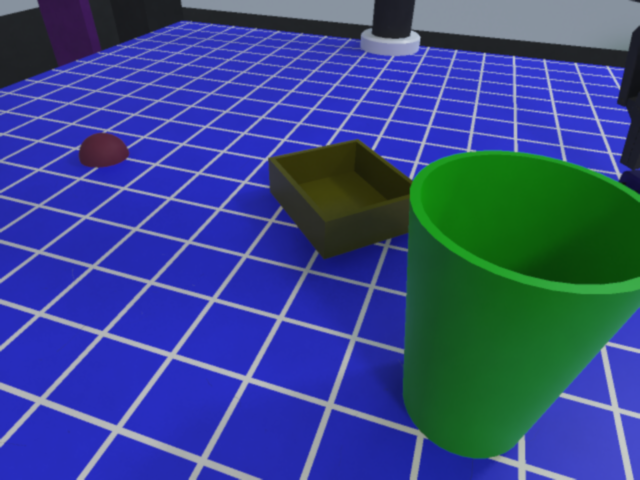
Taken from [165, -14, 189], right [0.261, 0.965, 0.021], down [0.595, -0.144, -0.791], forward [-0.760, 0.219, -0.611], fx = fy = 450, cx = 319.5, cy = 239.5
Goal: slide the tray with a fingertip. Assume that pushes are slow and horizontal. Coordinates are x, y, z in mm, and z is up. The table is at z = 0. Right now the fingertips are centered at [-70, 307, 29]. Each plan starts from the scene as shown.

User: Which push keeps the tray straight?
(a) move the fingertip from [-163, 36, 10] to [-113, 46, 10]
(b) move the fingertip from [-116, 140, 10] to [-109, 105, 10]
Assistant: (b)
